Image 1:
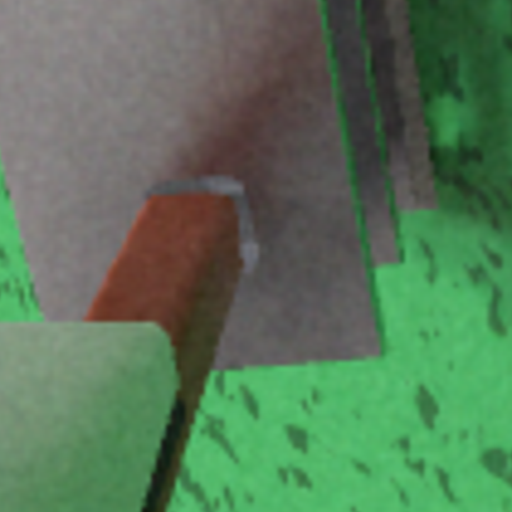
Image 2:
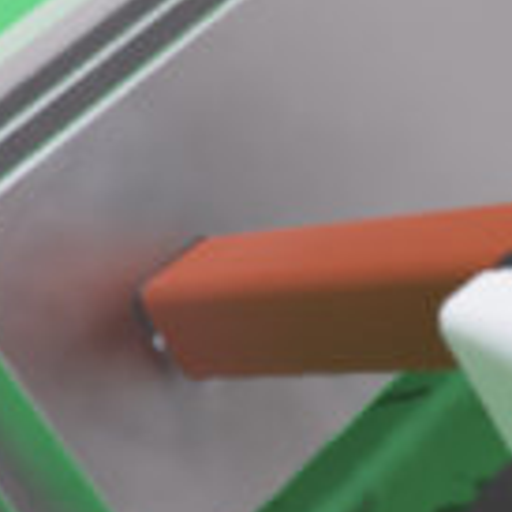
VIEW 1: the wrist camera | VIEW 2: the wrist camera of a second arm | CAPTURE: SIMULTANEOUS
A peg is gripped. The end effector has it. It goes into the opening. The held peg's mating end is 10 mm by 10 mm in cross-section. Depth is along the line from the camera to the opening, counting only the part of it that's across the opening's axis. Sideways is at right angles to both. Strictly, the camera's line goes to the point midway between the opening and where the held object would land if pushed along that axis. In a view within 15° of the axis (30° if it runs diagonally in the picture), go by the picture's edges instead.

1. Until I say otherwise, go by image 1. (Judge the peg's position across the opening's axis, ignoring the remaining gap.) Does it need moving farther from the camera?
No.

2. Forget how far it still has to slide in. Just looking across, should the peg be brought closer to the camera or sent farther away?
closer

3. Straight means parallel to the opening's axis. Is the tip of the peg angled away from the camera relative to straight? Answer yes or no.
yes

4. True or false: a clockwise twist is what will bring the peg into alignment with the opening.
False

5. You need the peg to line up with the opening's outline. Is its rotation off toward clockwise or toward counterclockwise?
It's off toward clockwise.

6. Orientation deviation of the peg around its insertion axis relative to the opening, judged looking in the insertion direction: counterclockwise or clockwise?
clockwise
